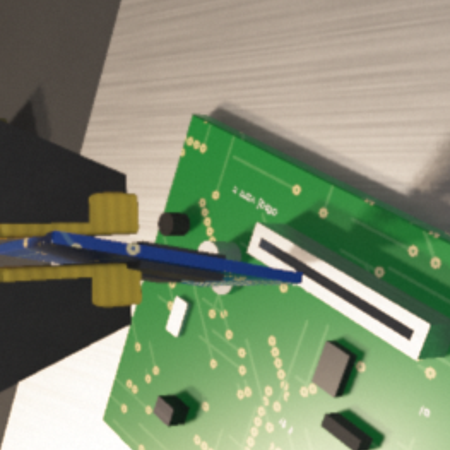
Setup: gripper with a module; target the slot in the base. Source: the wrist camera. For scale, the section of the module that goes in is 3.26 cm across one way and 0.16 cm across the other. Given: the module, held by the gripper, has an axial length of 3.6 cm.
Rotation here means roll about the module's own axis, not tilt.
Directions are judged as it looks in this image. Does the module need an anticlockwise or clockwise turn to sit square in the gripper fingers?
Clockwise
